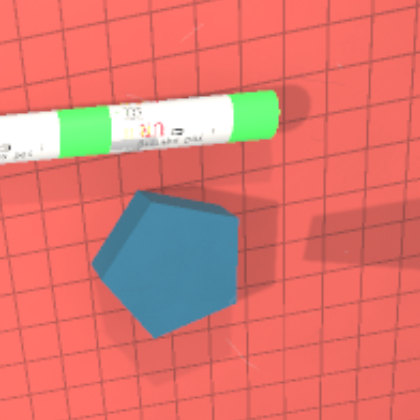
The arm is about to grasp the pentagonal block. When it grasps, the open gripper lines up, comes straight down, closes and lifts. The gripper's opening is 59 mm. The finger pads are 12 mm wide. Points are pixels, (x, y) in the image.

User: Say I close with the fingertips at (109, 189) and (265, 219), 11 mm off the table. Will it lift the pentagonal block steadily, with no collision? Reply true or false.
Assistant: true
